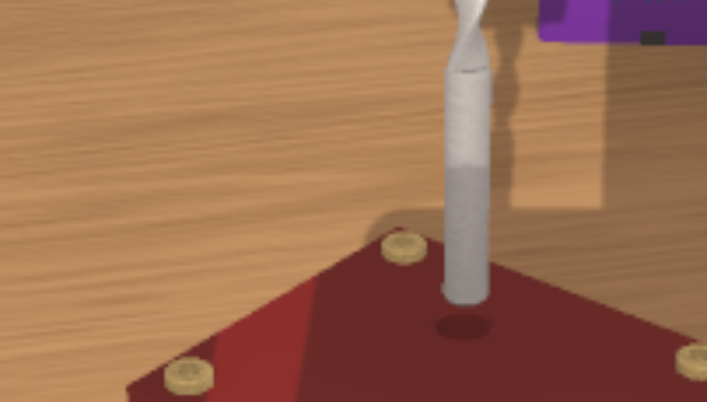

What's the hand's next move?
It's lined up and straight, so guide it straight in.
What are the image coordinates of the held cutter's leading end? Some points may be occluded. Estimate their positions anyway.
[465, 297]
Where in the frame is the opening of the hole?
[463, 324]
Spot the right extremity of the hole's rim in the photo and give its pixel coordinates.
[490, 324]
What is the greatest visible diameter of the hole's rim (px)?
55
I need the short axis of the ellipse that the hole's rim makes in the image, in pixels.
28
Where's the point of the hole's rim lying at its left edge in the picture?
[435, 324]
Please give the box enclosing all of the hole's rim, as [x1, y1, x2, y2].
[435, 310, 490, 338]
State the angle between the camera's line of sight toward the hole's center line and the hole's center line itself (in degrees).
59
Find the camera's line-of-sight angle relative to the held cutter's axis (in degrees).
60
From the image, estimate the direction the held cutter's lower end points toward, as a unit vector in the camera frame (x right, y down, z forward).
[-0.02, 0.89, 0.46]
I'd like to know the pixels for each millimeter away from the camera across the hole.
3.9
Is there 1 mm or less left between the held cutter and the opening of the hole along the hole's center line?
No
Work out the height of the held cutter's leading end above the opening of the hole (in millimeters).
4
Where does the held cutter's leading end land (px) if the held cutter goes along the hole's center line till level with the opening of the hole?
[465, 324]
